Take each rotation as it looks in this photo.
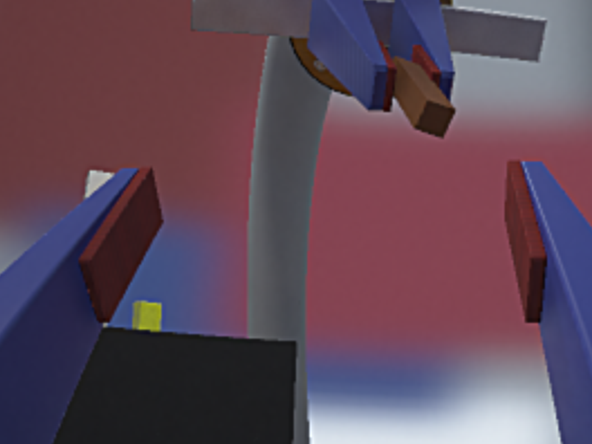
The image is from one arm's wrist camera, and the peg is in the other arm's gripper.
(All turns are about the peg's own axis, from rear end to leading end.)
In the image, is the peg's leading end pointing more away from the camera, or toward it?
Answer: toward

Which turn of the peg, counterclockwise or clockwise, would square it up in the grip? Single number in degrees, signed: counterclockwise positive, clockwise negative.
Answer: 16
